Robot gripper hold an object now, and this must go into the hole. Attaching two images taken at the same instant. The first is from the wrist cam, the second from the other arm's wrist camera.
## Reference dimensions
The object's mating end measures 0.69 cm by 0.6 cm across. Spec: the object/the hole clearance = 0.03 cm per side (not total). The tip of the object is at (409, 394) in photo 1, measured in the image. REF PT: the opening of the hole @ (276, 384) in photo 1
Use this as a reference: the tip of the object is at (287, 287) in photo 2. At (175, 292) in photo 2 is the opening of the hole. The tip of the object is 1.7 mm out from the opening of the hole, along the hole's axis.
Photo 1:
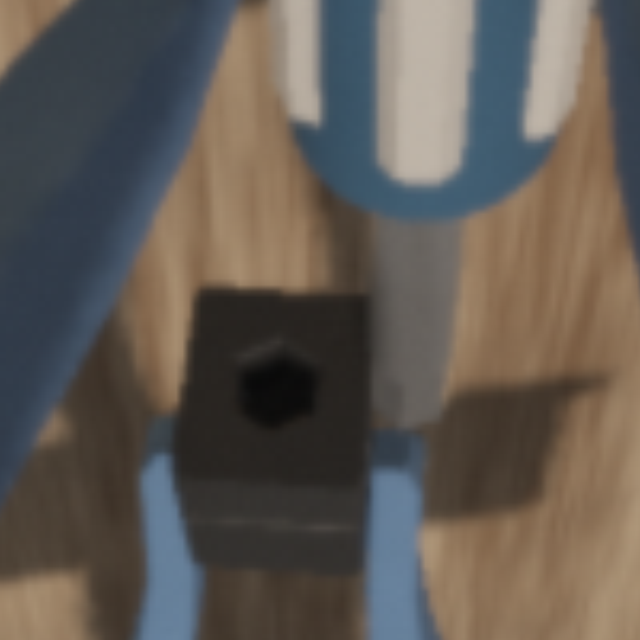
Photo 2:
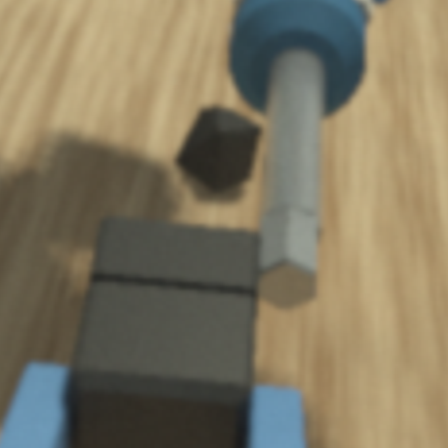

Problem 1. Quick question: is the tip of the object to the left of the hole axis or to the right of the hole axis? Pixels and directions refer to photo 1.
Right

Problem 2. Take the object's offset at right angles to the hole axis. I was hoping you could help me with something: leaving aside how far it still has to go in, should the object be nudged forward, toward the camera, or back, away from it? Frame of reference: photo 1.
back

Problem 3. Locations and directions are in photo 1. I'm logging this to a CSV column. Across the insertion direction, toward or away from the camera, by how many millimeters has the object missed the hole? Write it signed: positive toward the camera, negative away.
2.3

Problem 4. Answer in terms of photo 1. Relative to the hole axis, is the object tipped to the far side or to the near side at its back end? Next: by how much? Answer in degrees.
1° to the far side

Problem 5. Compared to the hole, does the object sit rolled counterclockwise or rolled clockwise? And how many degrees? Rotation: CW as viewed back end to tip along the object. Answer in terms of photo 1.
7° clockwise
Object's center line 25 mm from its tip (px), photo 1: (416, 260)
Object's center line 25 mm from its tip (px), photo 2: (292, 159)
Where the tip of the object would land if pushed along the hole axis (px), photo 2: (286, 297)
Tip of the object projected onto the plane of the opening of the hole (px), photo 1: (409, 401)
